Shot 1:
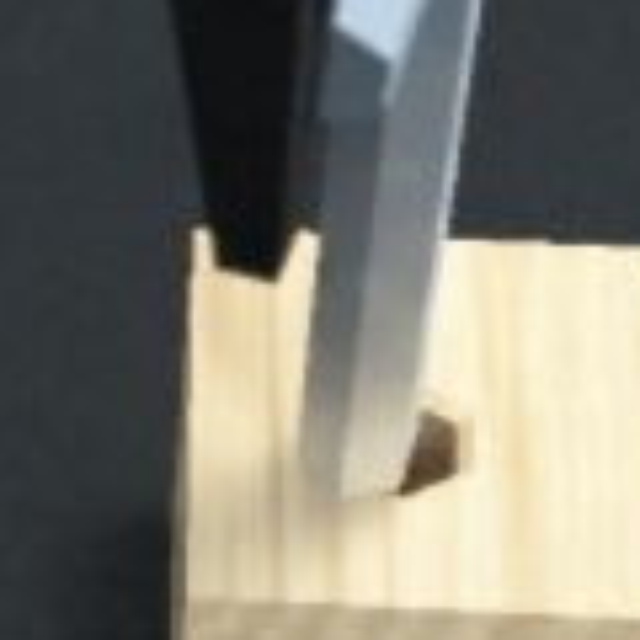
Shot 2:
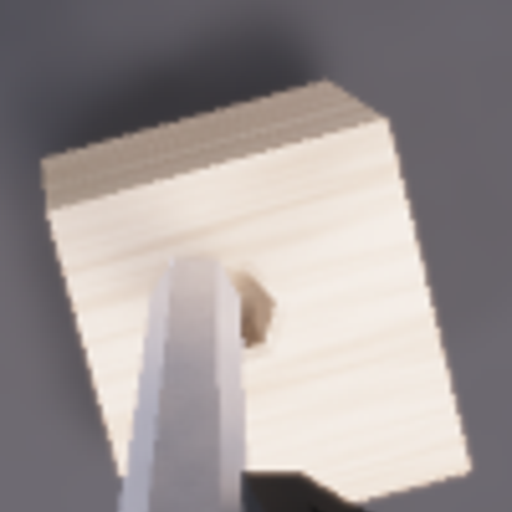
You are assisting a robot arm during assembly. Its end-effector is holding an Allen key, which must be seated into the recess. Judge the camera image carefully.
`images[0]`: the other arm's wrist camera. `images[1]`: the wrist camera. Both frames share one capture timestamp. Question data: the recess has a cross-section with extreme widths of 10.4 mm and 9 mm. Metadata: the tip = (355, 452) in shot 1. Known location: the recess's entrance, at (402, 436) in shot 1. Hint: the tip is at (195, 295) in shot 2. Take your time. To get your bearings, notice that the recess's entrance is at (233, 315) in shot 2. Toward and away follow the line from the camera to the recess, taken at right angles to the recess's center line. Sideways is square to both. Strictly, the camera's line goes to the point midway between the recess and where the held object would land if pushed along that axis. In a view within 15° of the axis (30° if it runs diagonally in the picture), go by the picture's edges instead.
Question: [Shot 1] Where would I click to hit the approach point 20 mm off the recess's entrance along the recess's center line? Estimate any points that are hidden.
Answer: (426, 270)

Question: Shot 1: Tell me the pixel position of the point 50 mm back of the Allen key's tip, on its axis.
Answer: (404, 60)

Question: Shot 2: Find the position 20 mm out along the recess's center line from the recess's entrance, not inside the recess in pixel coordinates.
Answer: (258, 362)

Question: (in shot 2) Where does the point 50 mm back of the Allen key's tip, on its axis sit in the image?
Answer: (188, 441)

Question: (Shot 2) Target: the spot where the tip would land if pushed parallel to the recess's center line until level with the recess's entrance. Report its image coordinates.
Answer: (193, 290)

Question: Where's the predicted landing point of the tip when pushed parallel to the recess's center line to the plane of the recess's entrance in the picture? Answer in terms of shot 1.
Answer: (353, 470)

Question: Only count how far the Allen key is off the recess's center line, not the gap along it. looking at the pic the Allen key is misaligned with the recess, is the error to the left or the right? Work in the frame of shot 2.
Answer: to the left

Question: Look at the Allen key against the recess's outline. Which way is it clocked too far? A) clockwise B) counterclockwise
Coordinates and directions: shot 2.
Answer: A

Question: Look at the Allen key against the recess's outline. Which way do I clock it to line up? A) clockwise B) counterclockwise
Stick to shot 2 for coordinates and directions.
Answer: B

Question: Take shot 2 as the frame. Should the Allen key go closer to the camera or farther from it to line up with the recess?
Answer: Farther

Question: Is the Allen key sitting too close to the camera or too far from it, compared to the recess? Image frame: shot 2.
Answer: Too close
